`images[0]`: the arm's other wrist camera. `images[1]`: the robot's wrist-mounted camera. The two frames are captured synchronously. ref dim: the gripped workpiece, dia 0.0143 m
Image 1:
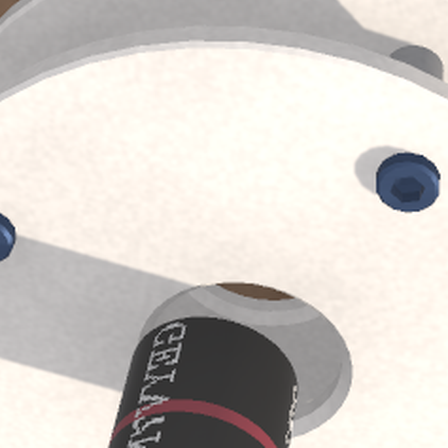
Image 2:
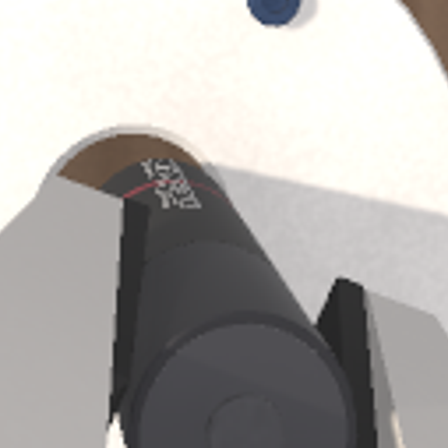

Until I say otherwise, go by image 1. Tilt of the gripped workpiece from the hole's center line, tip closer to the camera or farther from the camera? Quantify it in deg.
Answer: closer, 1°

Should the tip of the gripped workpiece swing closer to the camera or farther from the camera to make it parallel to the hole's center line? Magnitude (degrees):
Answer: farther, 1°

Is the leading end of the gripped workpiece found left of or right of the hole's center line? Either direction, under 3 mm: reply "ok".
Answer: ok

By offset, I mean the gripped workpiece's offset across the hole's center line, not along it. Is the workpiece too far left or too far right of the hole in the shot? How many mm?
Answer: Left, 2 mm
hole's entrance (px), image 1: (243, 364)
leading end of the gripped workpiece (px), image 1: (214, 376)
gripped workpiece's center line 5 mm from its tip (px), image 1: (205, 419)
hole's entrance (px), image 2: (131, 229)
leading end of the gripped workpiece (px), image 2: (158, 240)
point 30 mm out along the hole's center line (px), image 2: (157, 333)
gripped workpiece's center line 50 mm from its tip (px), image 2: (244, 434)
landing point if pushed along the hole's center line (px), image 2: (157, 234)
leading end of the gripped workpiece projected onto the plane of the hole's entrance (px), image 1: (217, 357)

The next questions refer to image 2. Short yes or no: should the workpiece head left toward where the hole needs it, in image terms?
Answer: Yes

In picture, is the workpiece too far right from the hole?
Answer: Yes
